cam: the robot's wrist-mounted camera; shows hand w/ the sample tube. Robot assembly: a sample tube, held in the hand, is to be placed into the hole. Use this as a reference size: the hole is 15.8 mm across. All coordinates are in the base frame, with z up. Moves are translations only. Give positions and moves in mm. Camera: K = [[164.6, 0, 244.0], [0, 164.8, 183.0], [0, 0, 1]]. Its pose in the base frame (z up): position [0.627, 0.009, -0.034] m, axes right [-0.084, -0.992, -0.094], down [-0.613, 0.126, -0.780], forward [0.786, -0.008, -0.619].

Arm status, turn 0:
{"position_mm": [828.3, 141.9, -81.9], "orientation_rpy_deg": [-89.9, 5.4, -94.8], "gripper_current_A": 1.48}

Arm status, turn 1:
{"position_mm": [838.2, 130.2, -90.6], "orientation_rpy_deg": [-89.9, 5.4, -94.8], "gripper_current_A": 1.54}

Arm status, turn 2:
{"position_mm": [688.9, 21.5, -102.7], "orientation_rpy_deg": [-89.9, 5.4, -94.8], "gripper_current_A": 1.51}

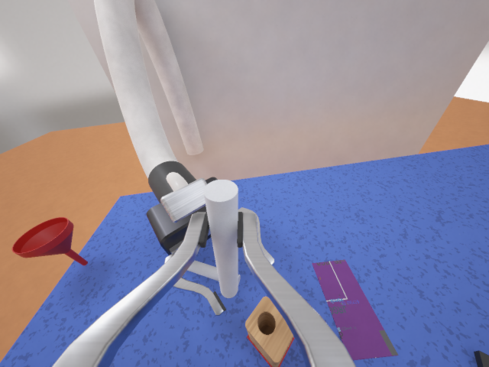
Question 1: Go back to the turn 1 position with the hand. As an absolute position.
[838.2, 130.2, -90.6]
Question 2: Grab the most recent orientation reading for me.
[-89.9, 5.4, -94.8]
